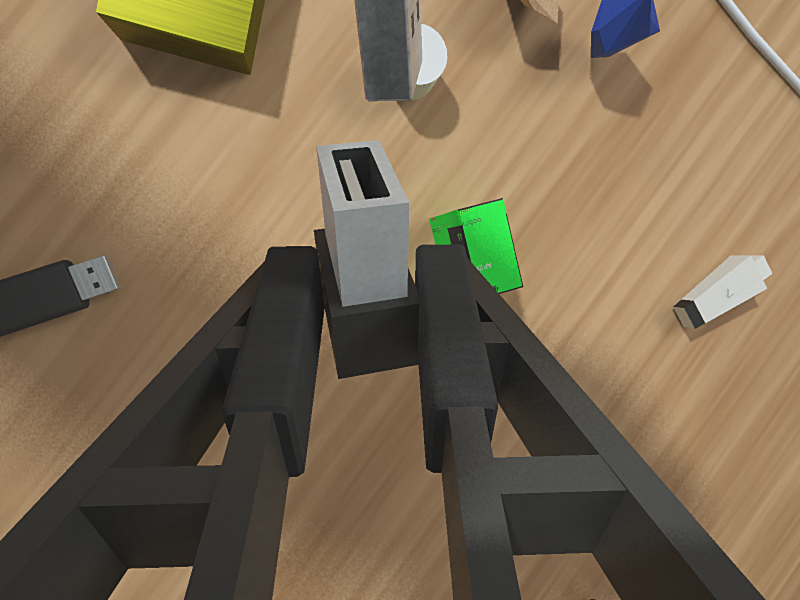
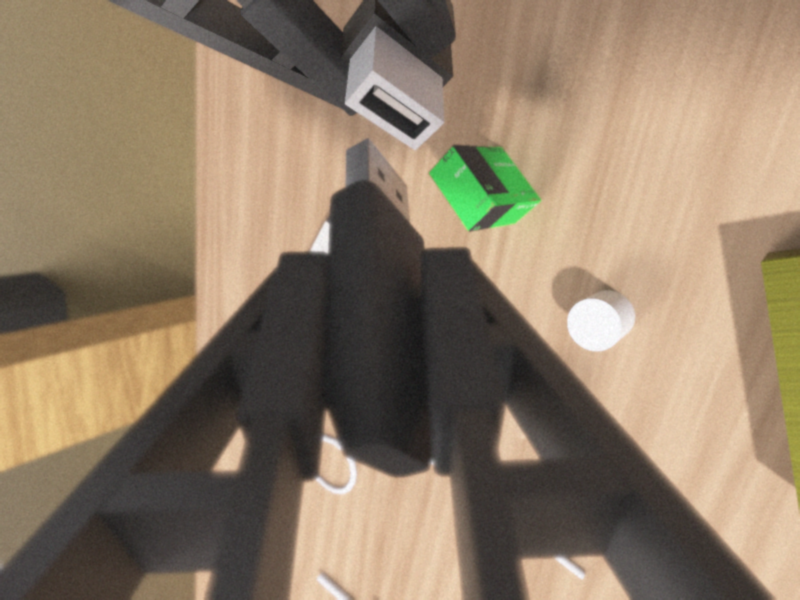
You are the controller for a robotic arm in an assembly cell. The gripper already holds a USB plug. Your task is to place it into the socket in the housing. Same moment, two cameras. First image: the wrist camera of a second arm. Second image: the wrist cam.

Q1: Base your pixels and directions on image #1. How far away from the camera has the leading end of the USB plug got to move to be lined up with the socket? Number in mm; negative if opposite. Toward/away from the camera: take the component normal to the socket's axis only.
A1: -1
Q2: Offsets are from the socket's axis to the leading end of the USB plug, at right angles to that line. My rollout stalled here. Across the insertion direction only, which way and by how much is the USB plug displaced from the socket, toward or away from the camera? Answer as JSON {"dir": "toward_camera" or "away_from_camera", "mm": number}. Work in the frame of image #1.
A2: {"dir": "away_from_camera", "mm": 1}
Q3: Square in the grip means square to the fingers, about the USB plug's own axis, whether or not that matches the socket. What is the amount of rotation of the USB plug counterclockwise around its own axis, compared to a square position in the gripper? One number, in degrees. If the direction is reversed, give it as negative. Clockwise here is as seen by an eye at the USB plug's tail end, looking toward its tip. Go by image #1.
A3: 31
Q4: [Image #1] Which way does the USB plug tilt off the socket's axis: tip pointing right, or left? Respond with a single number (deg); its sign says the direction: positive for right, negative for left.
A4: 4
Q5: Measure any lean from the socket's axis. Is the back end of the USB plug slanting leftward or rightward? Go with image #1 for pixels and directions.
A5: It slants leftward.
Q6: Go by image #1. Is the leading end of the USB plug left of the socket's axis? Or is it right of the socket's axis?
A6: right
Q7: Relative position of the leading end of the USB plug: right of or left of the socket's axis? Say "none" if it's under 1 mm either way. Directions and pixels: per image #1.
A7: right
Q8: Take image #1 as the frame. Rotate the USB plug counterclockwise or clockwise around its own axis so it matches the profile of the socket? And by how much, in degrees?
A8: counterclockwise, 20 deg
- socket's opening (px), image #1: (358, 171)
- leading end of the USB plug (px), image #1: (396, 80)
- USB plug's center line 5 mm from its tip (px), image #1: (392, 26)
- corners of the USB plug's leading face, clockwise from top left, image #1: (382, 62), (423, 61), (412, 101), (364, 102)
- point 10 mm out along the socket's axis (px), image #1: (354, 81)
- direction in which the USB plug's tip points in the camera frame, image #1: [0.06, 0.76, 0.65]
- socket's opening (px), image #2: (395, 113)
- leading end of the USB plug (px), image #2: (377, 167)
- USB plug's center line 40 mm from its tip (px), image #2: (385, 388)
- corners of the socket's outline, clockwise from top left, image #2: (374, 83), (431, 123), (414, 140), (358, 102)
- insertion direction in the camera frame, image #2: [0.01, -0.83, 0.55]
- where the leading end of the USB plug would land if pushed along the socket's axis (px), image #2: (379, 129)
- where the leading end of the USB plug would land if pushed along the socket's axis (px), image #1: (396, 168)
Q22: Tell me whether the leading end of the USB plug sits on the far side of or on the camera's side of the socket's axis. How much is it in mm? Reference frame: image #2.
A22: far side, 3 mm
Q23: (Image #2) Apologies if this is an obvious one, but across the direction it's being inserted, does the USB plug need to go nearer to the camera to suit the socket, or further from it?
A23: nearer
